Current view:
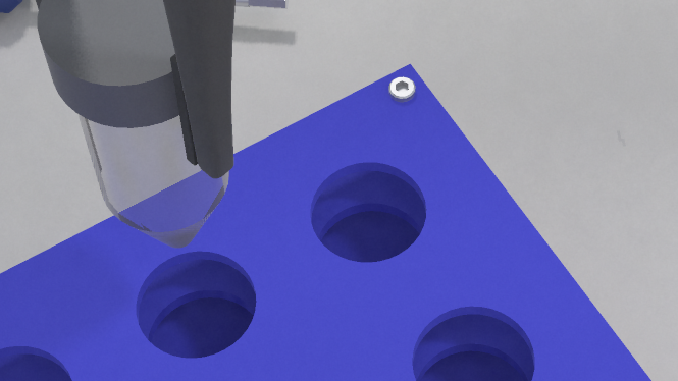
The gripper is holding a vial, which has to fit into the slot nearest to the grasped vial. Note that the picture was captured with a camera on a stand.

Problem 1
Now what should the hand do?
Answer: It's lined up and straight, so push it straight in.

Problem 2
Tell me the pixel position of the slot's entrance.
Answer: (196, 303)

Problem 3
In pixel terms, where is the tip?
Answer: (178, 234)

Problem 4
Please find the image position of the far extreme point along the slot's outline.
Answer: (183, 253)

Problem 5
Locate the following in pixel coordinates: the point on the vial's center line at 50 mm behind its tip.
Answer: (143, 87)

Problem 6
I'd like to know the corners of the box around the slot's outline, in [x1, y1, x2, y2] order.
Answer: [136, 251, 255, 357]

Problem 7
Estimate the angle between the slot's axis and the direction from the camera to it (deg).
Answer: 29°

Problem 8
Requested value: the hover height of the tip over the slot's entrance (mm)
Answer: 28.1 mm

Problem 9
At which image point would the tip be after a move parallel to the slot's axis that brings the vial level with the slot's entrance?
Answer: (195, 302)
